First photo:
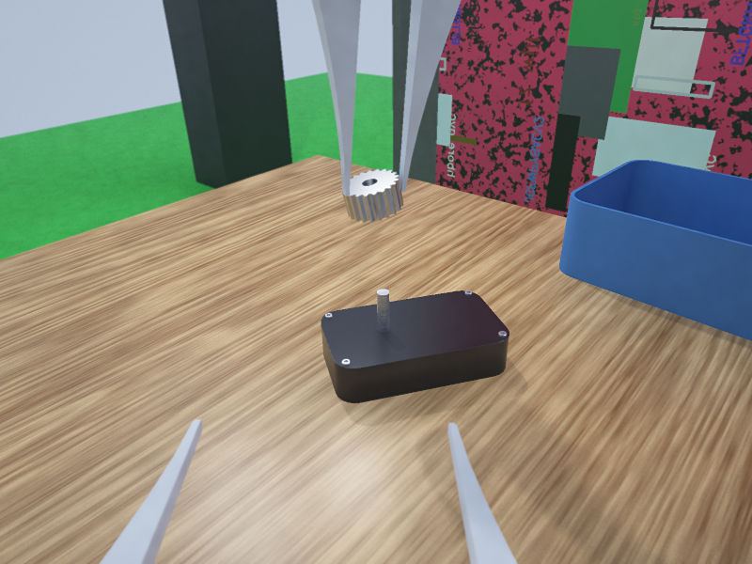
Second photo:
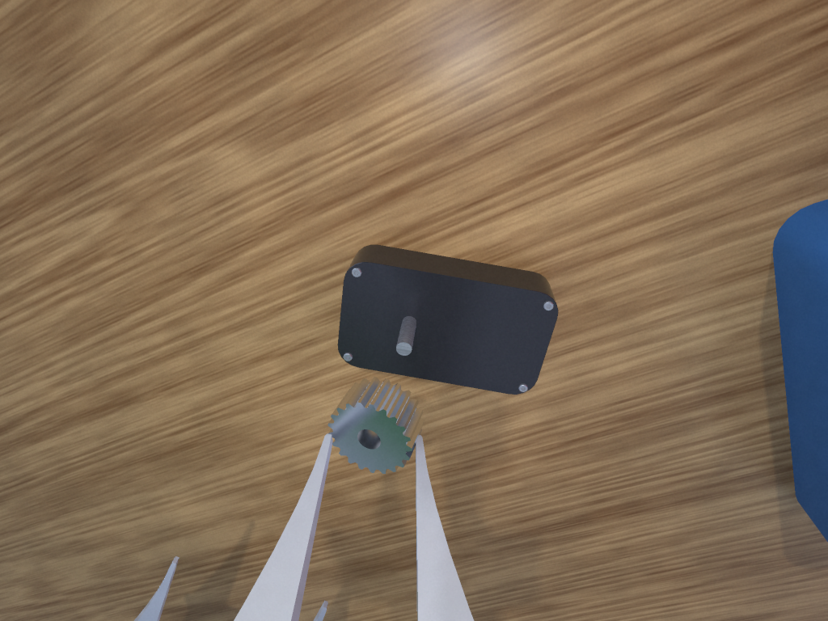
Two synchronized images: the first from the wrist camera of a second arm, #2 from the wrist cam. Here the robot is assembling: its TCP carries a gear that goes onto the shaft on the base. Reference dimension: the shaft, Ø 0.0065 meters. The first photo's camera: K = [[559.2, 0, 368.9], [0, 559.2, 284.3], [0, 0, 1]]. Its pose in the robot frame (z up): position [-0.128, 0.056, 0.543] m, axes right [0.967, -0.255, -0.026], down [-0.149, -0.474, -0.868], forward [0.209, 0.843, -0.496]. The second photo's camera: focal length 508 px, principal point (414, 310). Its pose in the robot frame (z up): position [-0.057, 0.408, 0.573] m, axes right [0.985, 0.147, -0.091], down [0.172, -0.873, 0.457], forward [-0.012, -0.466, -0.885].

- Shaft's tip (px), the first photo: (383, 292)
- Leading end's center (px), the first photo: (375, 207)
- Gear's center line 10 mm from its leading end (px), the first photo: (371, 189)
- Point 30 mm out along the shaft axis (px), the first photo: (382, 239)
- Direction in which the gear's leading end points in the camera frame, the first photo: [0.21, 0.80, 0.56]
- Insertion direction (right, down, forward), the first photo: [0.03, 0.87, 0.50]
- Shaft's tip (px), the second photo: (403, 348)
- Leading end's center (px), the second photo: (384, 412)
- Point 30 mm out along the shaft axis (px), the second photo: (394, 392)
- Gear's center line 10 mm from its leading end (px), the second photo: (373, 431)
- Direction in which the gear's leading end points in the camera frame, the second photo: [0.29, -0.44, 0.85]
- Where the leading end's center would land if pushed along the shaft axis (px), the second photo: (400, 341)
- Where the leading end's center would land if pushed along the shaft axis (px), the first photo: (377, 289)
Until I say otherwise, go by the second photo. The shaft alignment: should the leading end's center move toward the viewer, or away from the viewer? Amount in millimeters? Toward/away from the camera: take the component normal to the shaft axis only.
3.1 mm away
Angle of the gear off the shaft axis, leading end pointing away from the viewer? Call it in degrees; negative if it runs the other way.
-2.5
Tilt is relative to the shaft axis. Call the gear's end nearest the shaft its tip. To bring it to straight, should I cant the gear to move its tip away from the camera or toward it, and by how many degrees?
Tip away from the camera, 2.5°
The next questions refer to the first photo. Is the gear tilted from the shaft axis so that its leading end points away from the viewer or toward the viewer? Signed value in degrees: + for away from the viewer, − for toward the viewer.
4.9
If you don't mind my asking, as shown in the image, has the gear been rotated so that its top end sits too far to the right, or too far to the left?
Its top end sits 10.6° too far to the left.
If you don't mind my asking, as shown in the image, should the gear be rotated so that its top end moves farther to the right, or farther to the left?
Its top end should move 10.6° farther to the right.
